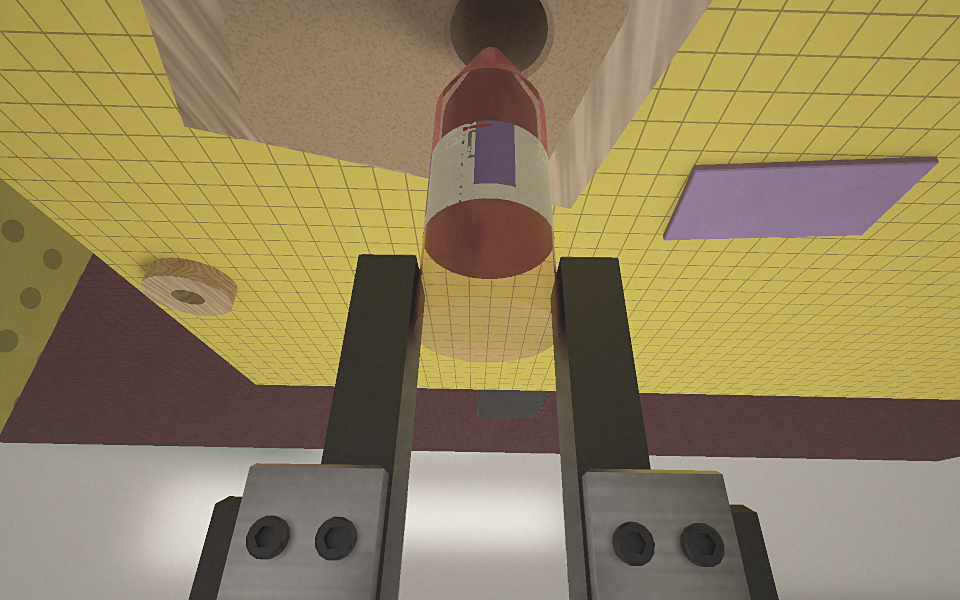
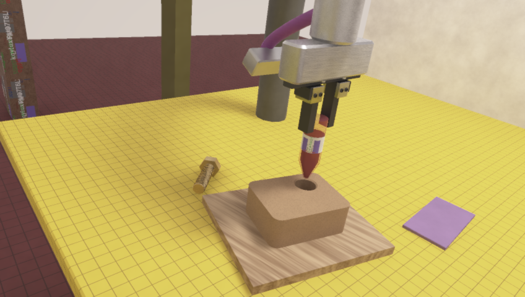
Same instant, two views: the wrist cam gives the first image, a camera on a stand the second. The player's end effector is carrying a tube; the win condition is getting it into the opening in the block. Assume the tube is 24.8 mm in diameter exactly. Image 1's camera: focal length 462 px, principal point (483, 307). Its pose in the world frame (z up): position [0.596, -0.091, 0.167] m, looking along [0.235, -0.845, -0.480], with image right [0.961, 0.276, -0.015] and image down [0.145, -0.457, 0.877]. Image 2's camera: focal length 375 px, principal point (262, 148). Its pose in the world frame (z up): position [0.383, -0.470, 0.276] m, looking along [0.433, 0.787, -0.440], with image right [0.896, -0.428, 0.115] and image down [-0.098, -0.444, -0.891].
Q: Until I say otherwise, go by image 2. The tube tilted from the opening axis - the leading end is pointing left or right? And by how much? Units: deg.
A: 0°
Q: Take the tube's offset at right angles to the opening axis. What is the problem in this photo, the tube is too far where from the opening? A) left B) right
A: A
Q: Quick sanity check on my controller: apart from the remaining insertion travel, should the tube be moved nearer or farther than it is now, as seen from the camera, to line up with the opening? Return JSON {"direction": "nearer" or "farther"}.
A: {"direction": "farther"}
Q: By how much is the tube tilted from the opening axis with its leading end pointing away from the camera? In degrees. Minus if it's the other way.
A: 0
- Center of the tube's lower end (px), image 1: (490, 58)
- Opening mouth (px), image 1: (498, 36)
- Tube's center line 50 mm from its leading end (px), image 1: (488, 213)
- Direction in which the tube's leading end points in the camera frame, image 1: [0.02, -0.87, 0.49]
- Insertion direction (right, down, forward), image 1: [0.02, -0.88, 0.48]
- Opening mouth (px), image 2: (305, 183)
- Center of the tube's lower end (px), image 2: (305, 177)
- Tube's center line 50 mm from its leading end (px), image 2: (313, 139)
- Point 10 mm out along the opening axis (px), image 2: (307, 176)
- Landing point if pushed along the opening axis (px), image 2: (304, 184)
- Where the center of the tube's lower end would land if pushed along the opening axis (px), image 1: (491, 36)
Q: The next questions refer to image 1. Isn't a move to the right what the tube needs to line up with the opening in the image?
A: Yes
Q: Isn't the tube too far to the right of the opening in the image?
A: No
